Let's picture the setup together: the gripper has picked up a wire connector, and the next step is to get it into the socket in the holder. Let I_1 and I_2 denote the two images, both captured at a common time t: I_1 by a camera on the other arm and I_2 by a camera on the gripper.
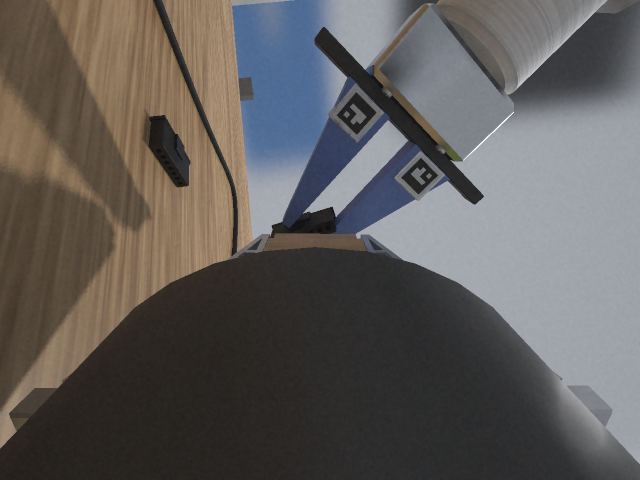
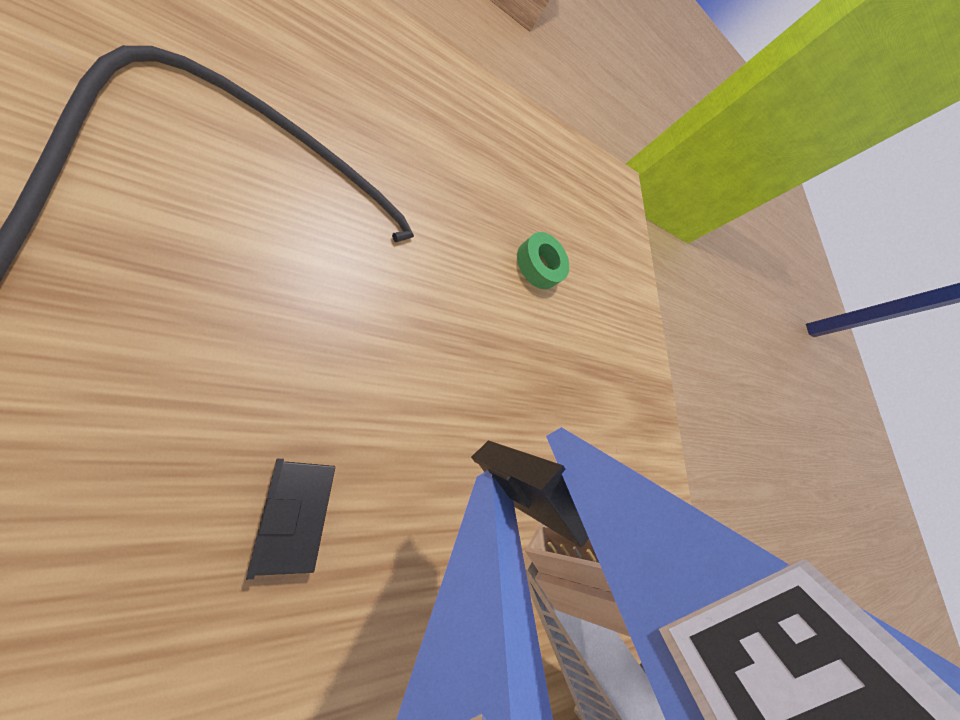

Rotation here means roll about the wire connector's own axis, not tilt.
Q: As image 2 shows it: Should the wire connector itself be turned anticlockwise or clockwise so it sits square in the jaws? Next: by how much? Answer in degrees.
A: 31° clockwise
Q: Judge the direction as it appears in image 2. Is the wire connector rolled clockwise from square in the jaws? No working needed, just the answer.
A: no
